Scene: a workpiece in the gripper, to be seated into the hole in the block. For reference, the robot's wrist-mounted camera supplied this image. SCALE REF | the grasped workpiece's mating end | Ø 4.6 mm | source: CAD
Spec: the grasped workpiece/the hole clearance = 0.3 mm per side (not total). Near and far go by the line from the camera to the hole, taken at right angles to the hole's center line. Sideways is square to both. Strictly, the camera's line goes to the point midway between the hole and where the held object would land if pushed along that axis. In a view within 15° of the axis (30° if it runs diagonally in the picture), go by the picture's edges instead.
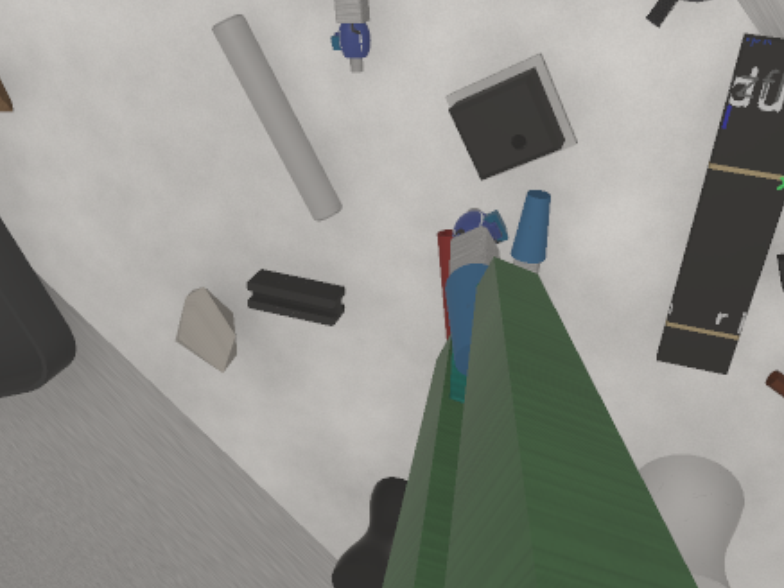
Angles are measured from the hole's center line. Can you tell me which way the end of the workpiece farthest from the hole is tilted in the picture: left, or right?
Right

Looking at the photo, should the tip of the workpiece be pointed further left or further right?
It should be pointed further right.

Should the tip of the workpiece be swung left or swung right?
It should be swung right.
